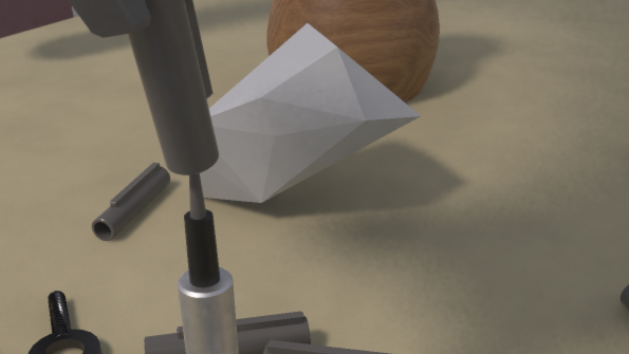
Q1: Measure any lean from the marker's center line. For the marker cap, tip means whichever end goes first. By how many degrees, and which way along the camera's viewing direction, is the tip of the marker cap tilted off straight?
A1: 11° away from the camera
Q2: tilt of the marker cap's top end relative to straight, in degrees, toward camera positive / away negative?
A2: +11°
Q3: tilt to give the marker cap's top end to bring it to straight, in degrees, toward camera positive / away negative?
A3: -11°
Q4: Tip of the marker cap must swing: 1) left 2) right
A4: 1
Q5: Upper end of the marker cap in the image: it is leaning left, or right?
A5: left
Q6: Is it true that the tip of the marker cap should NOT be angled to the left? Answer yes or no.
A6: no
